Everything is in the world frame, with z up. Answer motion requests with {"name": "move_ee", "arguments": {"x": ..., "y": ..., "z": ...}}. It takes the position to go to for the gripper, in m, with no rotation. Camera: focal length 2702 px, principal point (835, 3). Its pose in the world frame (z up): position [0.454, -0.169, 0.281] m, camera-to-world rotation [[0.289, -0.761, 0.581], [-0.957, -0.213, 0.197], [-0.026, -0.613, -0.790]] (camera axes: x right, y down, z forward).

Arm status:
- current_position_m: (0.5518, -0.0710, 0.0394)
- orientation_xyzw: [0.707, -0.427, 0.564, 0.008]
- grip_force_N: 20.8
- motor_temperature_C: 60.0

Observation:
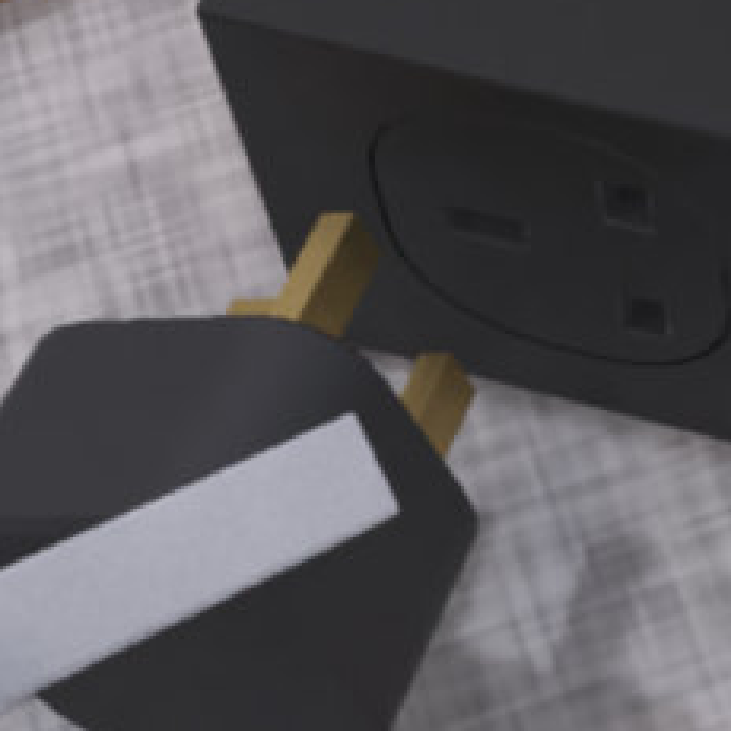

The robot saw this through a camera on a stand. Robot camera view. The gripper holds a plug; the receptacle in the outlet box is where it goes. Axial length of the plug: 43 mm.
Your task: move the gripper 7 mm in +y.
{"name": "move_ee", "arguments": {"x": 0.5518, "y": -0.0640, "z": 0.0394}}
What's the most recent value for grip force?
20.8 N
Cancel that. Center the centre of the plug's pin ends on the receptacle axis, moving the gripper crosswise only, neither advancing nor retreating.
{"name": "move_ee", "arguments": {"x": 0.5518, "y": -0.0910, "z": 0.0397}}
